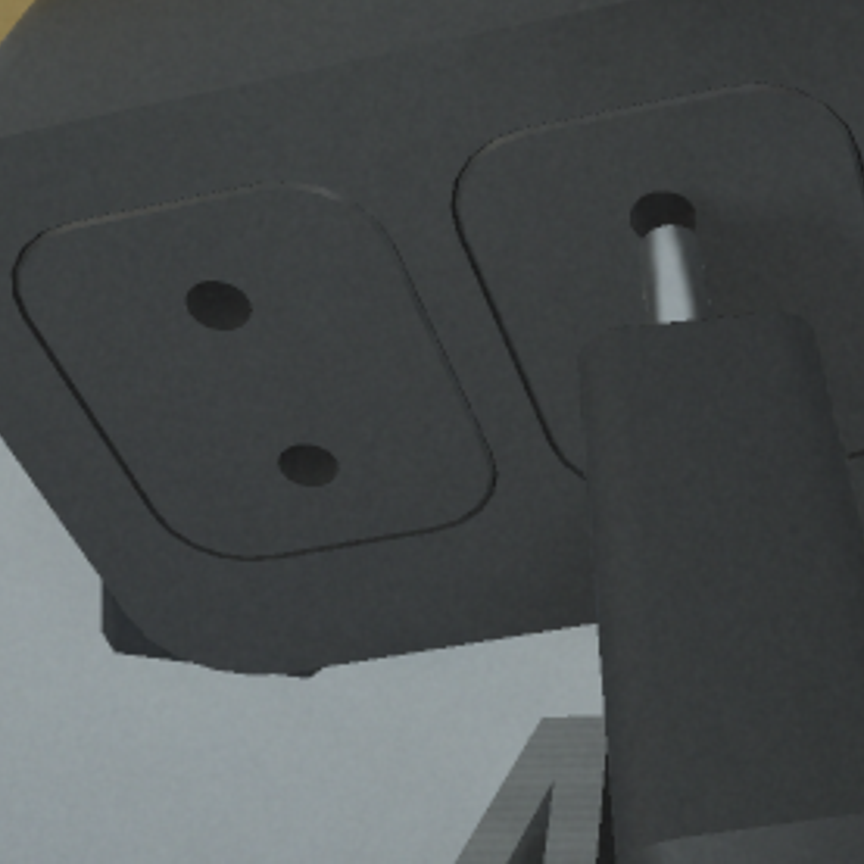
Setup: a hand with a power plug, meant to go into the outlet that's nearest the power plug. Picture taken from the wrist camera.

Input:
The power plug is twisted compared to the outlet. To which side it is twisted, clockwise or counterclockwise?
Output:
Clockwise
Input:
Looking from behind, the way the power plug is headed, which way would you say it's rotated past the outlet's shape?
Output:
Clockwise.
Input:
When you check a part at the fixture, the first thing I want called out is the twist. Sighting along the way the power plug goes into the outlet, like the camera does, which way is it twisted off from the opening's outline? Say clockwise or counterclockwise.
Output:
clockwise
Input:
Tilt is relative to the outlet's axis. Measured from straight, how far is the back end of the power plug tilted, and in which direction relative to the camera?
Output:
4°, away from the camera
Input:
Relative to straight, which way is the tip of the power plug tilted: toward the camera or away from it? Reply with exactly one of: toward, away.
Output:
toward
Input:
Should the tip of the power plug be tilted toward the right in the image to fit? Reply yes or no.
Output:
yes
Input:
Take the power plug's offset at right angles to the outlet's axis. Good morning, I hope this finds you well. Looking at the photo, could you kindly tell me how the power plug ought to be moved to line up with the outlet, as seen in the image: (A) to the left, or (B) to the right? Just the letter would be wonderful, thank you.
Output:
B
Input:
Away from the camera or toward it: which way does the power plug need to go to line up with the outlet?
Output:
away
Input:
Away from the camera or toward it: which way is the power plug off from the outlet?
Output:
toward
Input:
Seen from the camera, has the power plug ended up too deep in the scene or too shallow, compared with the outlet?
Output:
Too shallow
